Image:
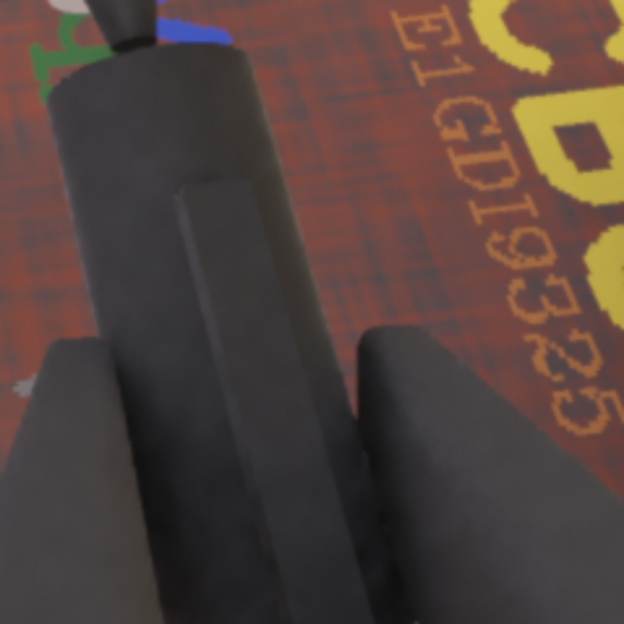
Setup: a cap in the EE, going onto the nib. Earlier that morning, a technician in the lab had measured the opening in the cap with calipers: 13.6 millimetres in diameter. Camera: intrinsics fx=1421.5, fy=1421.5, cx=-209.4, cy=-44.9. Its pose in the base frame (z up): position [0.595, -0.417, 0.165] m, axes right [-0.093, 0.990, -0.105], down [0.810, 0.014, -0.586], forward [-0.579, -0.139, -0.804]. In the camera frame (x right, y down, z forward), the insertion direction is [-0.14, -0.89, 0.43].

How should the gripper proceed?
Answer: It's lined up and straight, so push it straight on.
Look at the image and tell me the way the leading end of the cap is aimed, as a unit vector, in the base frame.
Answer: [-0.96, -0.20, 0.20]
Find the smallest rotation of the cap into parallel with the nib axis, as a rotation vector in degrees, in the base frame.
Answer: [0, 0, 0]
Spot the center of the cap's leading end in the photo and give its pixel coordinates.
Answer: (146, 80)
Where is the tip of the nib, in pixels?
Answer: (134, 45)
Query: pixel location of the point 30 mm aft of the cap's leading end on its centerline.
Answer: (248, 479)
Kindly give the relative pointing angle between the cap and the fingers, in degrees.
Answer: 51.4°
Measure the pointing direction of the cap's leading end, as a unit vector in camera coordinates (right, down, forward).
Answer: [-0.13, -0.89, 0.43]
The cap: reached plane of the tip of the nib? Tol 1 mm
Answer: no
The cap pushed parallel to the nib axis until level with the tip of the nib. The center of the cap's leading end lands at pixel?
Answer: (136, 44)
